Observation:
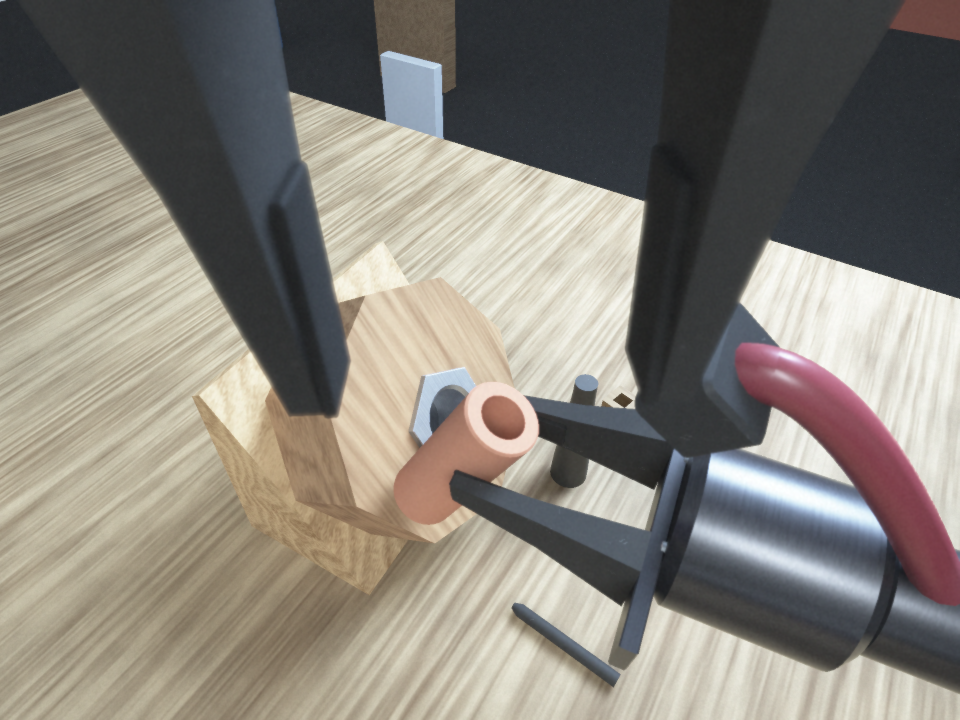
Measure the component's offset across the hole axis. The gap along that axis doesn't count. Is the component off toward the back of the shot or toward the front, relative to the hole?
Toward the front
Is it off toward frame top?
No
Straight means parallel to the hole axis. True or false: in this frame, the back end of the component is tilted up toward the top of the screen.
True
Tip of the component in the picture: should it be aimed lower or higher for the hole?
higher
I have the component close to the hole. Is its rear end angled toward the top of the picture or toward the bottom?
Top
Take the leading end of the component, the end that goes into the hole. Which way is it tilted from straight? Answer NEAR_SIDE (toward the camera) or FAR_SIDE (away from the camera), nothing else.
FAR_SIDE
